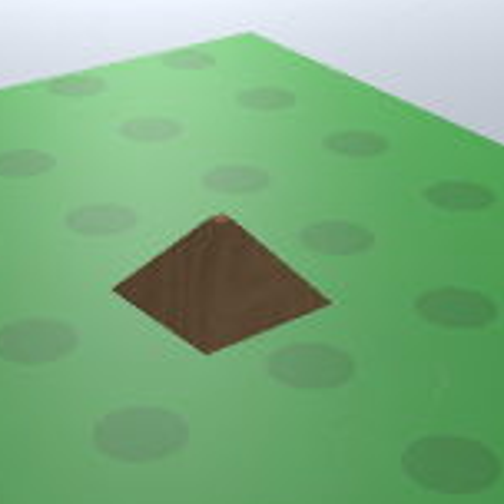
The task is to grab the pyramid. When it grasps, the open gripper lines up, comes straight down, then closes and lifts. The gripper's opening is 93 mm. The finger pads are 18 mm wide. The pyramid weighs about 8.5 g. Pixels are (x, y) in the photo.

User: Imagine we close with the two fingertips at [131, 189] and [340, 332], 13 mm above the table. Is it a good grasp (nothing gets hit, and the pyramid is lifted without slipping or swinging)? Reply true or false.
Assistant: false
